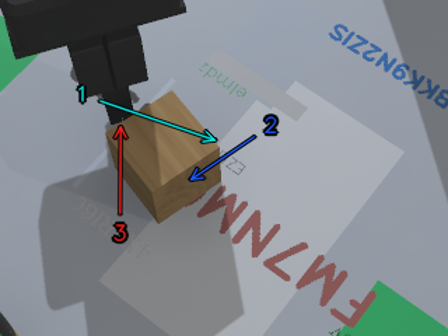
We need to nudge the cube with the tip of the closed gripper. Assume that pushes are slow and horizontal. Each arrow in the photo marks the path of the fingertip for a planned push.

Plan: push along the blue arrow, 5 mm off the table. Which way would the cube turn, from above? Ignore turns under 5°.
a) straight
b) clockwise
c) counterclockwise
b
